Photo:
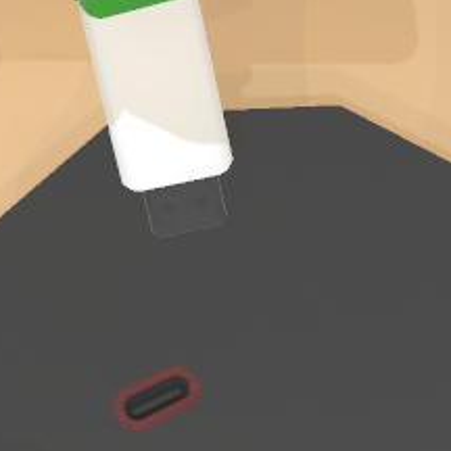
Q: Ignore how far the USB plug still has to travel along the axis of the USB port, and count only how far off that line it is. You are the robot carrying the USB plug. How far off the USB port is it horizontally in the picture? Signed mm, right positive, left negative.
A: +2.2 mm

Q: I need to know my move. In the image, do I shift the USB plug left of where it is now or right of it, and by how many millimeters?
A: Left of it, 2.2 mm

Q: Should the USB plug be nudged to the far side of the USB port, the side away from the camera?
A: No

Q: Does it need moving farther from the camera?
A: No.

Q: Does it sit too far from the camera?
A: Yes.

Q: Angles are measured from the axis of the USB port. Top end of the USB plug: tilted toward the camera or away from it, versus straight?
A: Away

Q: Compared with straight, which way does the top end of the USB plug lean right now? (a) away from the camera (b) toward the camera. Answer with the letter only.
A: a

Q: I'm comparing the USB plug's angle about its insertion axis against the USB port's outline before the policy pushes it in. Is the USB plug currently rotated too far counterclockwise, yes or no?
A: No.

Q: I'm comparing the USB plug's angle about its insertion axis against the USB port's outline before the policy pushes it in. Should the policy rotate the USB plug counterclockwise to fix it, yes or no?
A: Yes.

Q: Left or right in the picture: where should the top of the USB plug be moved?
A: Right

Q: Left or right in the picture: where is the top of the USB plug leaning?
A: Left
